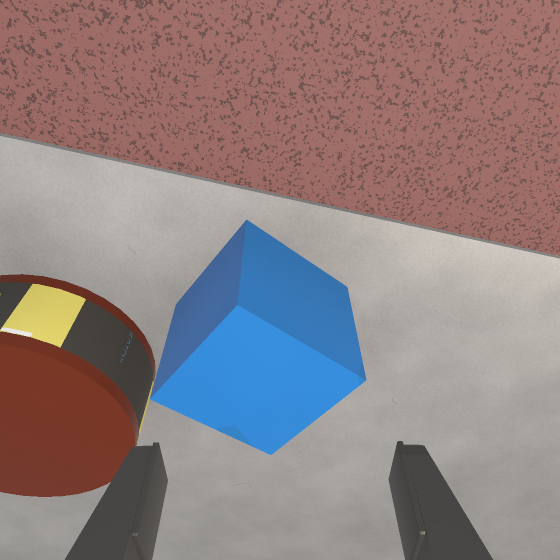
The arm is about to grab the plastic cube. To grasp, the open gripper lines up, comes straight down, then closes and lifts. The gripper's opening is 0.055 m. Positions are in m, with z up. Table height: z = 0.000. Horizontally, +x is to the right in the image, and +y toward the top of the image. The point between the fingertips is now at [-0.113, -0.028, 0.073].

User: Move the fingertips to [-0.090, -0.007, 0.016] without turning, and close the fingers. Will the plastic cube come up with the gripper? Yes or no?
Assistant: No

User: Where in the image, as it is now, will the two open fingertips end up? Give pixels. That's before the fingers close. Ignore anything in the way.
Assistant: [262, 260] and [438, 259]

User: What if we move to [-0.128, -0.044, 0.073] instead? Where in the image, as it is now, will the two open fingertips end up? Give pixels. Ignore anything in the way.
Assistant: [114, 498] and [326, 497]

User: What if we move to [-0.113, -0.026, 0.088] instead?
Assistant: [149, 522] and [407, 521]

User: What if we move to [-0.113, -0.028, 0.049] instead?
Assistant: [180, 386] and [375, 385]
